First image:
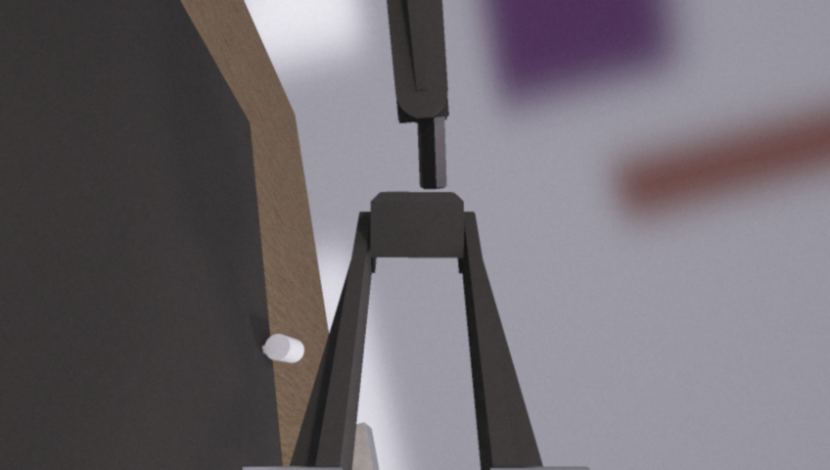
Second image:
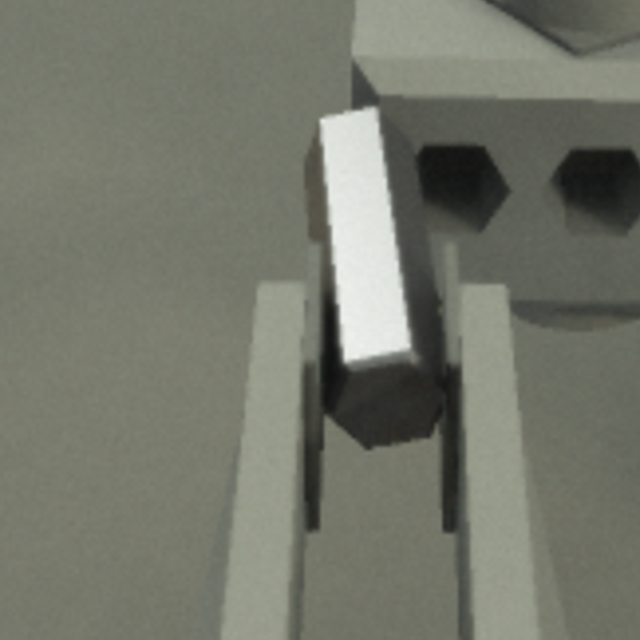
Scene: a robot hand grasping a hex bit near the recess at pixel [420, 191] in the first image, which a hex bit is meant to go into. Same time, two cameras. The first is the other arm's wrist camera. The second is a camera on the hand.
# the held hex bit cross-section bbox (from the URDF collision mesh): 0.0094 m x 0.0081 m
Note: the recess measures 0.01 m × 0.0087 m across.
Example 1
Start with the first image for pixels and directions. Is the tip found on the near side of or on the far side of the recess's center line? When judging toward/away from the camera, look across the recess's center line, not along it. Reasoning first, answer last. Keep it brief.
The first image: tip at (433, 188), recess at (420, 191)
The second image: tip at (357, 150), recess at (452, 189)
Let g be the gap along the axis, d the offset away from the first image's camera, and s the offset to the right in the first image
s ≈ 4.1 mm
In the first image it looks 1.2 mm out along the axis: 1.0 g = 1.2
In the second image it looks -8.0 mm across the axis (right is positive): -1.0 d + 0.04 s = -8.0
Solving: g = 1.2 mm, d = 8.2 mm
So: Far side
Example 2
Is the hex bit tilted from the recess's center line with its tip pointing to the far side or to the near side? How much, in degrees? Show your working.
If it were straight, the hex bit would be seen about 90° from end-on
It's seen about 84° from end-on
Its back end leans 90 - 84 = 6° to the near side, so its tip points to the far side
So: Far side, 6 deg
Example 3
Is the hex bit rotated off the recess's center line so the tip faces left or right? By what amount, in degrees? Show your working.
Tip at (433, 188)
20 mm back along its center line: (431, 126)
If it were straight, that would be at (433, 126)
The difference has a component of 2.6 px left
At about 3.07 px/mm, that's 2.6 / 3.07 = 0.8 mm
Its back end leans asin(0.8 / 20) = 2° that way, so its tip points right
So: Right, 2 deg
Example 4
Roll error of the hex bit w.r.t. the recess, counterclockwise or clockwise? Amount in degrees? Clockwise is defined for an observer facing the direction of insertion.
Counterclockwise, 12 deg
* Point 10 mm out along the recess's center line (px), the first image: (420, 159)
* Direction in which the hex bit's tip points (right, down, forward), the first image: [0.04, 0.98, 0.18]
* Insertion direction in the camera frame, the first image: [0.00, 1.00, 0.07]
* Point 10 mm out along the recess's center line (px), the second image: (452, 249)
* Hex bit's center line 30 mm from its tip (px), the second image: (383, 363)
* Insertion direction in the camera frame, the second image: [0.02, -0.55, 0.83]
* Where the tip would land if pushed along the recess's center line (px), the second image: (358, 144)
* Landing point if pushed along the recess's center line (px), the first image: (433, 191)
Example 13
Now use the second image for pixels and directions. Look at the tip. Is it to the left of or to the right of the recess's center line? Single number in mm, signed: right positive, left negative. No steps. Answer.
-8.2
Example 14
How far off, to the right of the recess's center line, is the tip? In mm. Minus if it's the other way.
-8.2
